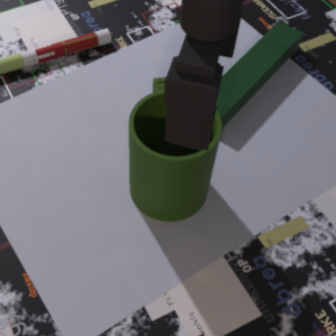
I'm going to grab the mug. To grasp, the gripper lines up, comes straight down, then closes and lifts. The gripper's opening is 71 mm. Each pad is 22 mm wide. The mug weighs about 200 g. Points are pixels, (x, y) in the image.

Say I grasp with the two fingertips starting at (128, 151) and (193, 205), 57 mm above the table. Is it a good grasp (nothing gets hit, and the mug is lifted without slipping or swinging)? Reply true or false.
false
